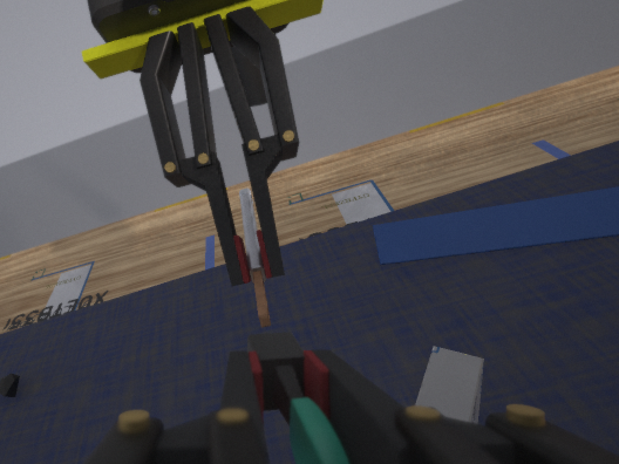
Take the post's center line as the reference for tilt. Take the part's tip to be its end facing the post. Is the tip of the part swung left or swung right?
It's swung left.

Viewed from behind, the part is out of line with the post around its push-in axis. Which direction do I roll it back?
Counterclockwise

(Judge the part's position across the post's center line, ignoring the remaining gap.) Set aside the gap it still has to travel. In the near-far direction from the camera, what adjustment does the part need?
Move it farther from the camera.

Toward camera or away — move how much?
1.2 mm away from the camera.

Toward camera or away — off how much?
1.2 mm toward the camera.

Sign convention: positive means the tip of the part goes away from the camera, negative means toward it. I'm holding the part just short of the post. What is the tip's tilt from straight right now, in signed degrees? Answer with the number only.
11.8

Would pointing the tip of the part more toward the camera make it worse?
No

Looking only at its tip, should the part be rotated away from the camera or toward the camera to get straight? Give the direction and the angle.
Toward the camera, 11.8°
